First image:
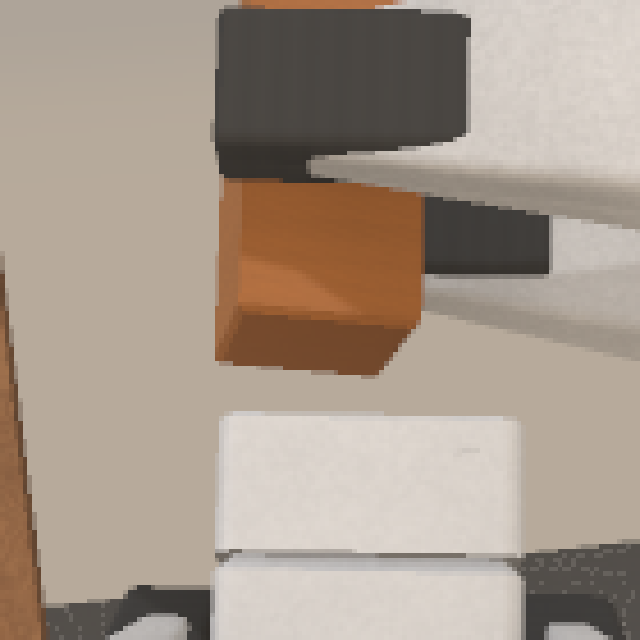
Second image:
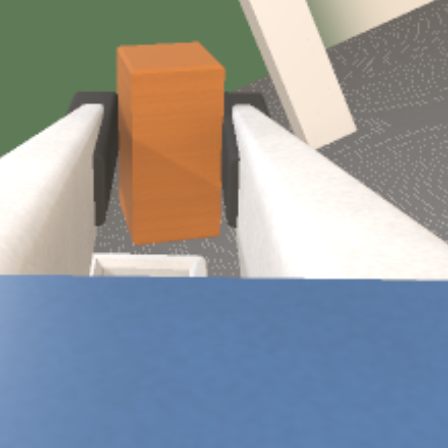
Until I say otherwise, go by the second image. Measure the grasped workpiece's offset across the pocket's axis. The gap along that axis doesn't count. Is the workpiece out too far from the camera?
Yes
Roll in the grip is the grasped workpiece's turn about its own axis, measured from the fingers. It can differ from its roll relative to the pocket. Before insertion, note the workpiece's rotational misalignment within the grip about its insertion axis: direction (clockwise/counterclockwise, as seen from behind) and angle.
Counterclockwise, 13°
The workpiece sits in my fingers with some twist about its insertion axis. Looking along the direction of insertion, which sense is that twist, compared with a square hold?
Counterclockwise
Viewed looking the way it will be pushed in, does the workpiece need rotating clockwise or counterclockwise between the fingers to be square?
clockwise
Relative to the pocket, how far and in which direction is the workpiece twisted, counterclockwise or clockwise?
It's twisted 13° counterclockwise.
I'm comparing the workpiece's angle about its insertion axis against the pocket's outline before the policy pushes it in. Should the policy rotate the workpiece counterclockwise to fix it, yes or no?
No.
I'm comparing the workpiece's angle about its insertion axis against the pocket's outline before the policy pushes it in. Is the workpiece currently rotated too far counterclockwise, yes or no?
Yes.
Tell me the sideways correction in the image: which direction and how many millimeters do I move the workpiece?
Left, 4.3 mm
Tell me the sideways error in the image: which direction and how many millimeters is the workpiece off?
Right, 4.3 mm
